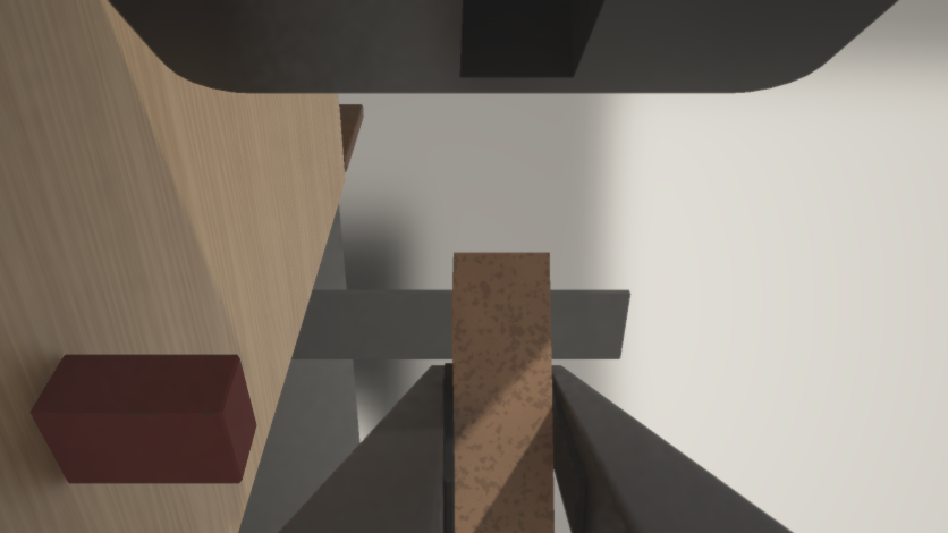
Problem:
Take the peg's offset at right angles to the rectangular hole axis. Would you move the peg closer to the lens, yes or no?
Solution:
Yes

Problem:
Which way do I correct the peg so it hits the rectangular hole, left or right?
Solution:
right

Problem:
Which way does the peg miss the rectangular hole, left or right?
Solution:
left

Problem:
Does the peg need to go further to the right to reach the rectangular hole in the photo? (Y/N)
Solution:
Y
